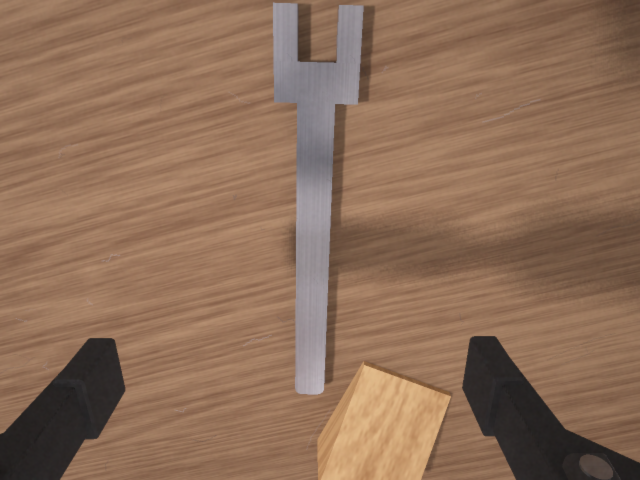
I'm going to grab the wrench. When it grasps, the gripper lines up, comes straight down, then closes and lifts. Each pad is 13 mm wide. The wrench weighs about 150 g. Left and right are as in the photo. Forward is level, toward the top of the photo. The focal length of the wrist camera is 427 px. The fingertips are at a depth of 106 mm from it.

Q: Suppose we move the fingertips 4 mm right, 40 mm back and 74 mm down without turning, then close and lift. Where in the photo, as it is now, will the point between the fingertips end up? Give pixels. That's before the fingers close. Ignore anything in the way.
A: (313, 328)

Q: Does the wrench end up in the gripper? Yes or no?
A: Yes
